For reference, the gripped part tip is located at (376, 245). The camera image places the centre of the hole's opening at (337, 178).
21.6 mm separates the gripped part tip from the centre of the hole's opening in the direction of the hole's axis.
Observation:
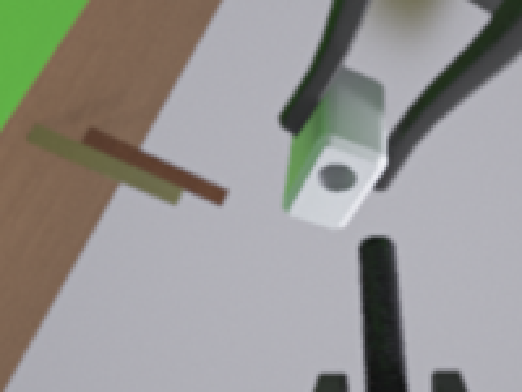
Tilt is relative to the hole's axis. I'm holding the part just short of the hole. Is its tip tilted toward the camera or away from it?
Toward the camera.
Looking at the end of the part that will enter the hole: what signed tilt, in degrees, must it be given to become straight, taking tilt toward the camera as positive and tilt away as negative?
-3°
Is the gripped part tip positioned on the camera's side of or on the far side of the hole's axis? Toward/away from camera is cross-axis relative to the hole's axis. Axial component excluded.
Far side
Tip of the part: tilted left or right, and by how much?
Left by 3°
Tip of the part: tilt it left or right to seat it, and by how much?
Right by 3°
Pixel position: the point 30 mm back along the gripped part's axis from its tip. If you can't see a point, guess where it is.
(384, 354)
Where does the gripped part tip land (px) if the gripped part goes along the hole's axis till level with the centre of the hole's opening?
(376, 185)
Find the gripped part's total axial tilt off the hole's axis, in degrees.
4°
